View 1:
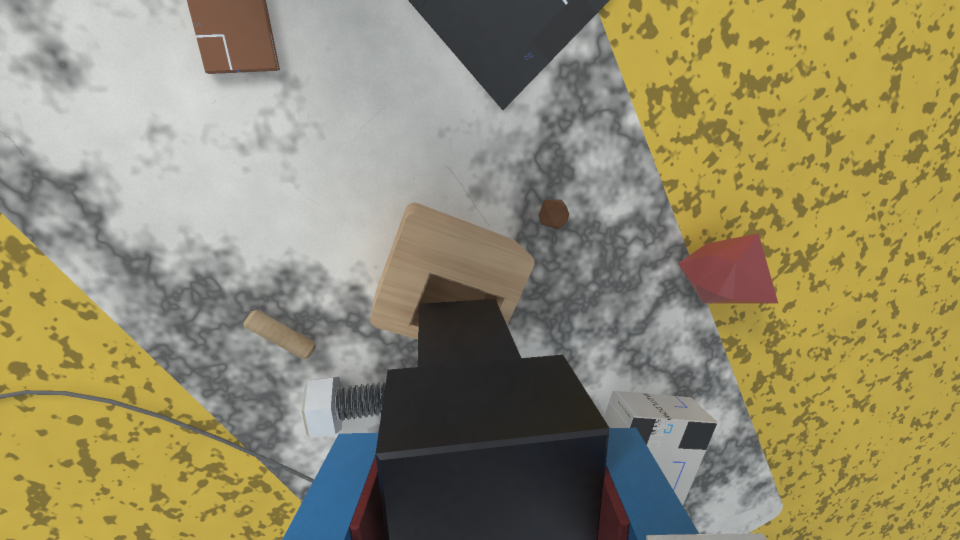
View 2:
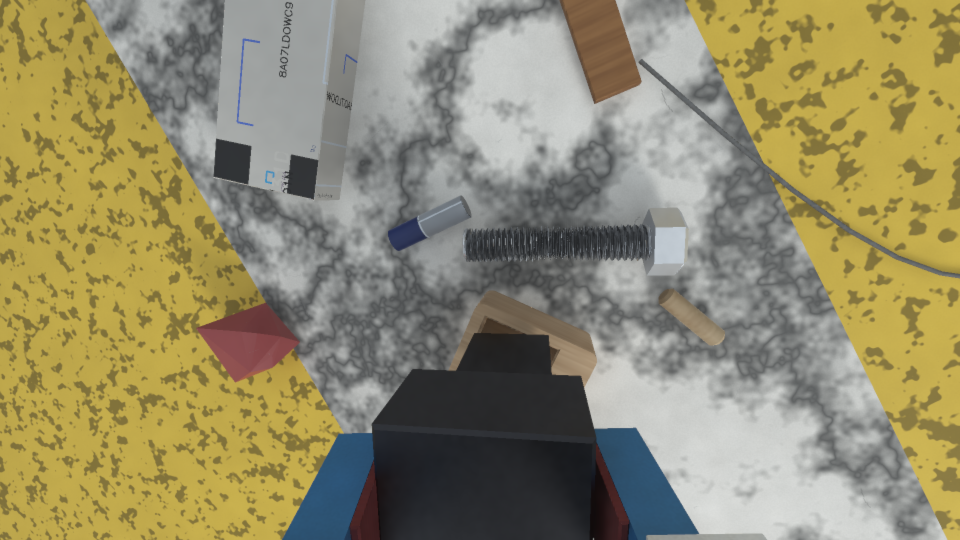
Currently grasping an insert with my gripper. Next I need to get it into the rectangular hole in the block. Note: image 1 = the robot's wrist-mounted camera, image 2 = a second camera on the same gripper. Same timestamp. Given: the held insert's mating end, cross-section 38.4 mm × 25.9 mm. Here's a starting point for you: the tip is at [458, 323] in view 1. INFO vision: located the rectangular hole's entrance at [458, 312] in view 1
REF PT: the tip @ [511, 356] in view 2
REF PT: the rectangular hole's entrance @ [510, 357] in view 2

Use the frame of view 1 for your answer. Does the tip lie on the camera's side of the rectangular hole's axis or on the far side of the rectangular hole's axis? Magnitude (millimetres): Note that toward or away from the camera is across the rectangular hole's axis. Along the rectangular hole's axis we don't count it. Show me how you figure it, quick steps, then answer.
View 1: tip at [458, 323], rectangular hole at [458, 312]
View 2: tip at [511, 356], rectangular hole at [510, 357]
Let g be the gap along the axis, d the offset away from view 1's camera, and s the offset to the right in view 1
s ≈ -1.7 mm
In view 1 it looks 5.5 mm out along the axis: 0.42 g + 0.91 d + 0.01 s = 5.5
In view 2 it looks -0.3 mm out along the axis: 0.38 g - 0.82 d + 0.41 s = -0.3
Solving: g = 7.1 mm, d = 2.8 mm
Answer: far side, 2.8 mm
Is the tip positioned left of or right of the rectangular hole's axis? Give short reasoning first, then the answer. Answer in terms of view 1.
Tip at [458, 323], rectangular hole at [458, 312]
Gap along the axis ≈ 7.0 mm
Pushed straight in, it lands at [456, 317]
Its miss has a component of 3.3 px left
Scale that way ≈ 1.9 px/mm
Offset = 3.3 / 1.9 = 1.7 mm
Answer: left
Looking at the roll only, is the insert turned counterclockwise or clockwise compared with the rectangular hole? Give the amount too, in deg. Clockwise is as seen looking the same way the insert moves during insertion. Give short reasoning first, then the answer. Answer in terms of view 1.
Across its tip, its midline runs from [422, 326] to [492, 320]
Matched to the rectangular hole, that would run from [424, 313] to [490, 333]
So it's rolled about 24° counterclockwise
Answer: counterclockwise, 24 deg
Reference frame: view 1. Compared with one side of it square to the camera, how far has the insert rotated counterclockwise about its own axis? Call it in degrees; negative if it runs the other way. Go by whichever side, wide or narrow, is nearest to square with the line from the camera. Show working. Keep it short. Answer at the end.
Across its tip, its midline runs from [422, 326] to [492, 320]
Square to the camera, that would run from [423, 330] to [492, 316]
So it's rolled about 8° clockwise
Answer: -8
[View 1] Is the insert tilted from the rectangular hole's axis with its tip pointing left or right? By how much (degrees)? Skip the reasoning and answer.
right, 2 deg
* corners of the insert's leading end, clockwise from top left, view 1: [421, 304], [492, 300], [492, 341], [424, 346]
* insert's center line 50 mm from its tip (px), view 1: [468, 378]
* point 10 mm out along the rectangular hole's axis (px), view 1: [460, 320]
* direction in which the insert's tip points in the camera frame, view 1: [-0.13, -0.31, 0.94]
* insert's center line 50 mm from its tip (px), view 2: [503, 402]
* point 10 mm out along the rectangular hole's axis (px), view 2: [508, 364]
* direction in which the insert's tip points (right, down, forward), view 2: [0.14, -0.16, 0.98]
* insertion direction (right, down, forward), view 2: [0.17, -0.17, 0.97]
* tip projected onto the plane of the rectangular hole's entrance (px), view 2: [512, 351]
